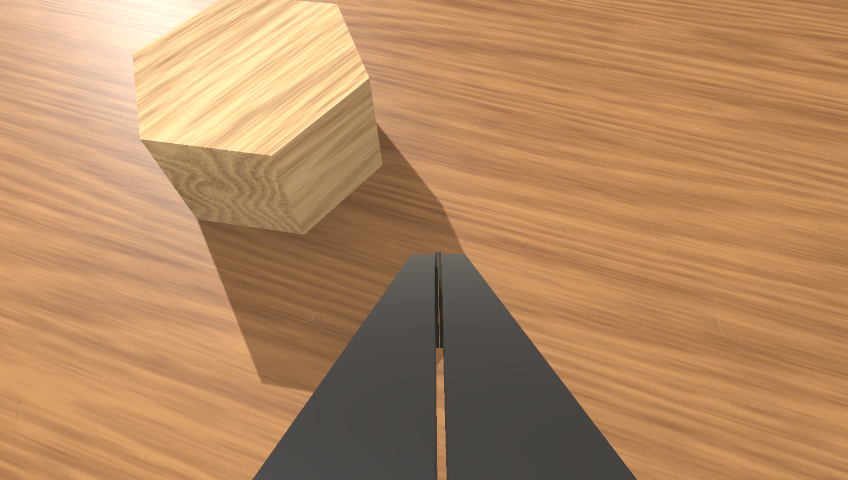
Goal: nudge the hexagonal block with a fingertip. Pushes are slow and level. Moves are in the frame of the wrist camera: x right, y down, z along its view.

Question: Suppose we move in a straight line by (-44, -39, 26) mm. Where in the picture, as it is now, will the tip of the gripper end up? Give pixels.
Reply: (304, 148)

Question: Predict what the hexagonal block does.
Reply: It slides along with almost no turn.
